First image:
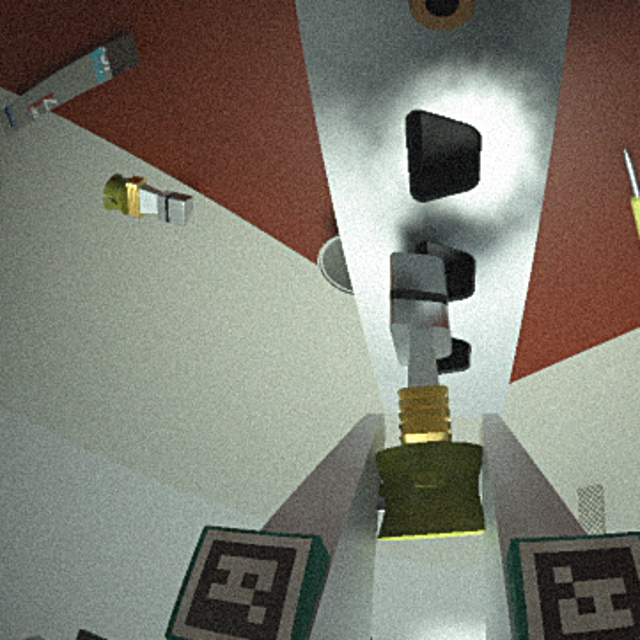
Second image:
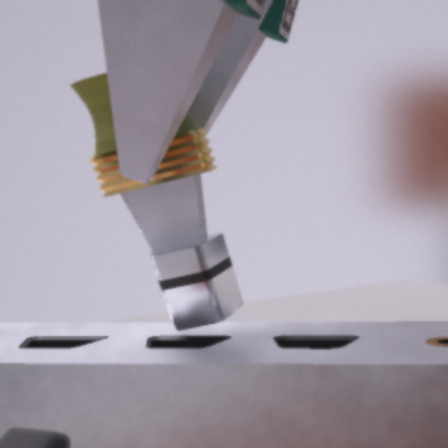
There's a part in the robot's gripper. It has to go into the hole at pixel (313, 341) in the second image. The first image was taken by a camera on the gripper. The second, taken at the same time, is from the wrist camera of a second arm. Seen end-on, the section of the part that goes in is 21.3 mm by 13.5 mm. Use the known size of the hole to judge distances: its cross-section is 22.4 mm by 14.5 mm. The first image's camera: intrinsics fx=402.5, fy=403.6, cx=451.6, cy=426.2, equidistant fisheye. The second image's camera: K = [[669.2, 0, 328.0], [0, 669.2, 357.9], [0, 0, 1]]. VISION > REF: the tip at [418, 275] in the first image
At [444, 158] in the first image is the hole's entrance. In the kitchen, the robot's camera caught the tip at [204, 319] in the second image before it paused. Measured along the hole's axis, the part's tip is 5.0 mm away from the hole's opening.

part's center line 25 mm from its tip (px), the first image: [423, 358]
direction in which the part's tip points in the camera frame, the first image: [-0.08, -0.95, 0.29]
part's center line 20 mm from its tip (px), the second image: [182, 250]
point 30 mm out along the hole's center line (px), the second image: [310, 228]
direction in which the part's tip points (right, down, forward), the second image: [0.23, 0.90, 0.36]
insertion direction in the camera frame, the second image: [0.02, 0.97, 0.25]
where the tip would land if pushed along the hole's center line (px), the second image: [205, 336]
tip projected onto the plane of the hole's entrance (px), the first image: [421, 263]
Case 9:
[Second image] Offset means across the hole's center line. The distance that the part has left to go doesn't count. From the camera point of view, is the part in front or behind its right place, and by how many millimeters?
Behind, 13 mm
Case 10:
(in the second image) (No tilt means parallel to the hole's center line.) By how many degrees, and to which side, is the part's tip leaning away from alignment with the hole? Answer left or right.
13 degrees, right
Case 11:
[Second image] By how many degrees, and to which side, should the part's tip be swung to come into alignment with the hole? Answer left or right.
13 degrees, left
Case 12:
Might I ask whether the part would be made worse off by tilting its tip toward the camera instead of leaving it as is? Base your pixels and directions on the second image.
No
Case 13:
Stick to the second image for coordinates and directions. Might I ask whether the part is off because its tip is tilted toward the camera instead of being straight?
No
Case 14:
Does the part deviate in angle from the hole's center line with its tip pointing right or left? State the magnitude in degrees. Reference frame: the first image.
10 degrees left
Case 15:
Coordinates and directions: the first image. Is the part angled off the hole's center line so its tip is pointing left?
yes
